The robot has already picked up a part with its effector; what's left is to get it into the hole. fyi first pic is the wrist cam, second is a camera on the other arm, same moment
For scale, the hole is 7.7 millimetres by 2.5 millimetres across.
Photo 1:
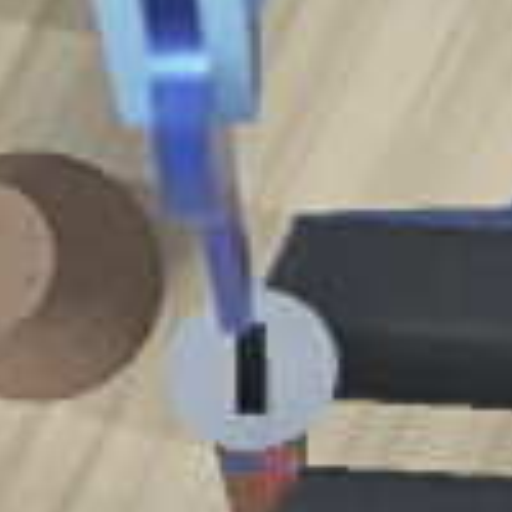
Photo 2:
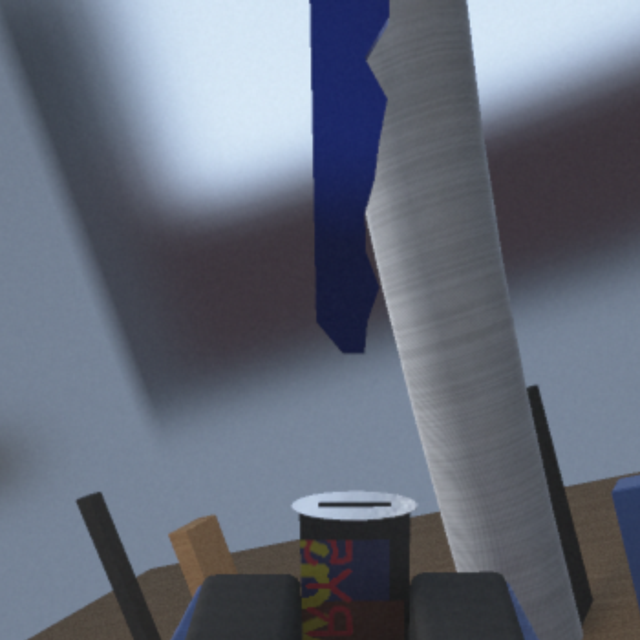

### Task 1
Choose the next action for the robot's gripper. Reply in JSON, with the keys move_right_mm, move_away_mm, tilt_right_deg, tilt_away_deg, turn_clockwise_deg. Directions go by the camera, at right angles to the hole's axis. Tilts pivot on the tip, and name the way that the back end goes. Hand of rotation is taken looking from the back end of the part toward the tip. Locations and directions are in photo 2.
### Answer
{"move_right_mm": 0.0, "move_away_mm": 0.0, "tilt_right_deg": 0, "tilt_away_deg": 0, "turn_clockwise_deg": 0}
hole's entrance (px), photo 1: (251, 368)
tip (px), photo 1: (238, 299)
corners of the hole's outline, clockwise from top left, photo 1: (235, 322), (267, 321), (267, 415), (235, 416)
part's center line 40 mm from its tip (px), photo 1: (194, 58)
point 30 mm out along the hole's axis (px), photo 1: (225, 225)
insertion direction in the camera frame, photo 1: [0.04, 0.18, 0.98]
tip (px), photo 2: (353, 353)
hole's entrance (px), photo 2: (354, 504)
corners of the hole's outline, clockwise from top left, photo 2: (318, 502), (390, 502), (391, 507), (317, 507)
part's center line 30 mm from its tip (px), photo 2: (350, 12)
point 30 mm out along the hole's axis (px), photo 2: (352, 199)
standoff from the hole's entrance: 15.7 mm
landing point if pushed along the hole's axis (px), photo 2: (354, 504)
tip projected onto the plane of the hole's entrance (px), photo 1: (251, 368)
